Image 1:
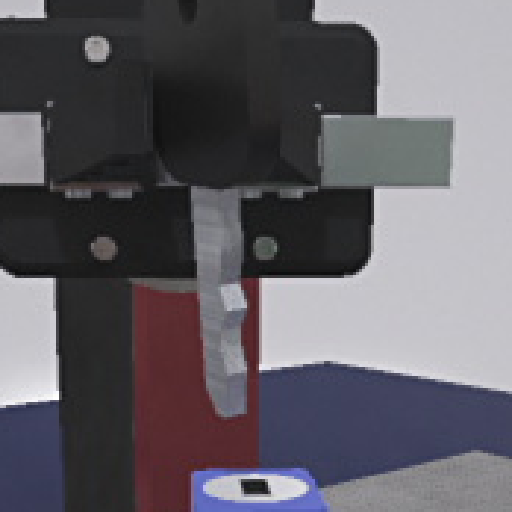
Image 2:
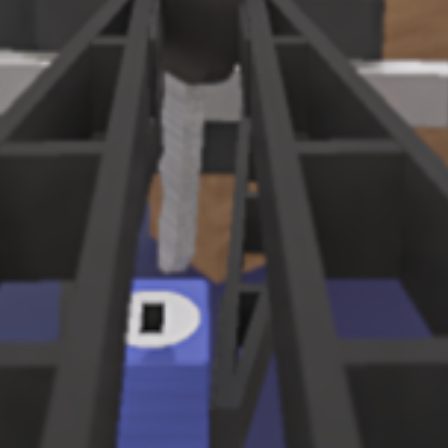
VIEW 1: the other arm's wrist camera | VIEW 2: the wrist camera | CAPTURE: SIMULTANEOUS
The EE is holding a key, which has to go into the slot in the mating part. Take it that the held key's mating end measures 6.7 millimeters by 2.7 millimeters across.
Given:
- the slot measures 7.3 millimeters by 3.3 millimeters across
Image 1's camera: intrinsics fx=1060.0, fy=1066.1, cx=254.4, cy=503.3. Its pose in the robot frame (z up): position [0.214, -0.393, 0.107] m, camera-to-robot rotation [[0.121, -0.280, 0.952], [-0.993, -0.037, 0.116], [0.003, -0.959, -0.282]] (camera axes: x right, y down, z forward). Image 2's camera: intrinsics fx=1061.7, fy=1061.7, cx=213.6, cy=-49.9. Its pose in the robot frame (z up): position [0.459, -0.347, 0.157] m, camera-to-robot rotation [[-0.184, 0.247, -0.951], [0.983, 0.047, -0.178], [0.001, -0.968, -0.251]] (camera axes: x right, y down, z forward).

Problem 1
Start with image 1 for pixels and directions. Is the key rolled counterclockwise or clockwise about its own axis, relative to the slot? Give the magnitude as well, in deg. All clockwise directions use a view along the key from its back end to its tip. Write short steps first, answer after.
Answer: Across its tip, its midline runs from (220, 416) to (240, 411)
Matched to the slot, that would run from (219, 414) to (242, 413)
So it's rolled about 26° counterclockwise
=> counterclockwise, 26°
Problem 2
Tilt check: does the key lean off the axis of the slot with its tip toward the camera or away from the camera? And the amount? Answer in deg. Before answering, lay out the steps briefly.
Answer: If it were straight, the key would be seen about 79° from end-on
It's seen about 72° from end-on
Its back end leans 79 - 72 = 7° toward the camera, so its tip points away from the camera
=> away, 7°
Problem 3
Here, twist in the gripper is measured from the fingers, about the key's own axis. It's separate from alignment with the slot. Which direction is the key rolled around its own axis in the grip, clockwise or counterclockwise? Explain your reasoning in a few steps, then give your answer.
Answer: Across its tip, its midline runs from (220, 416) to (240, 411)
Square in the fingers, that would run from (219, 414) to (242, 413)
So it's rolled about 26° counterclockwise
=> counterclockwise
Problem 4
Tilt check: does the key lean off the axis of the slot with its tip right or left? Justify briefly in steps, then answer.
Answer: Tip at (230, 413)
30 mm back along its center line: (213, 148)
If it were straight, that would be at (229, 147)
The difference has a component of 15.9 px left
At about 9.11 px/mm, that's 15.9 / 9.11 = 1.7 mm
Its back end leans asin(1.7 / 30) = 3° that way, so its tip points right
=> right
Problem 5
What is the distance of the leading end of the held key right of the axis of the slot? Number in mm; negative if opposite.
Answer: -2.9
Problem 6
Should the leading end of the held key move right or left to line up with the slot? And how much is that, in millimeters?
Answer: right, 2.9 mm
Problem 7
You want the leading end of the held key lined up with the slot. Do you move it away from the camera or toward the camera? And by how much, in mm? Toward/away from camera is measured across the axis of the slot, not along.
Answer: toward, 1.5 mm
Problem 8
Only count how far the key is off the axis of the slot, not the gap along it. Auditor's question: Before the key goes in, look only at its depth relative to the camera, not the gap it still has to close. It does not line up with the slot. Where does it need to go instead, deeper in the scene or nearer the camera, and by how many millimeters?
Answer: Nearer the camera, 1.5 mm
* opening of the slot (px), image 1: (255, 487)
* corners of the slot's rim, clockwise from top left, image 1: (239, 480), (266, 479), (271, 495), (243, 496)
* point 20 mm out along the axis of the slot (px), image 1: (255, 319)
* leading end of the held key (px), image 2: (172, 267)
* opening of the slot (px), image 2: (152, 318)
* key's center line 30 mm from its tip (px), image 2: (186, 45)
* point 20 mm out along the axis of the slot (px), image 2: (150, 183)
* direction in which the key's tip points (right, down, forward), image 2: [-0.07, 0.99, 0.14]
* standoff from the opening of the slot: 8.7 mm
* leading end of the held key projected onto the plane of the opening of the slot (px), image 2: (172, 325)
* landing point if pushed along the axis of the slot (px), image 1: (231, 484)
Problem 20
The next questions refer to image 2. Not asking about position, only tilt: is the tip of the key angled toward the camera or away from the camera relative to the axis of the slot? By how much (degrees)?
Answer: toward, 7°
